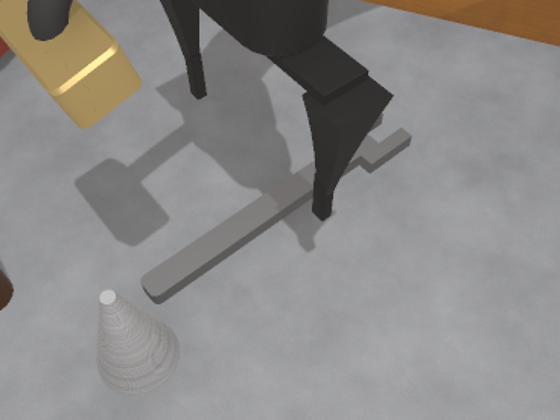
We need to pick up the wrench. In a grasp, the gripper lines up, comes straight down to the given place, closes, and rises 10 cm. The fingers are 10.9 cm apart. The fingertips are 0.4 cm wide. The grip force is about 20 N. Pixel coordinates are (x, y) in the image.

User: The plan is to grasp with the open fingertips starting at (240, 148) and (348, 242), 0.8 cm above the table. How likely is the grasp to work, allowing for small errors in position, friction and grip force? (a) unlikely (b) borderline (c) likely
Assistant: b
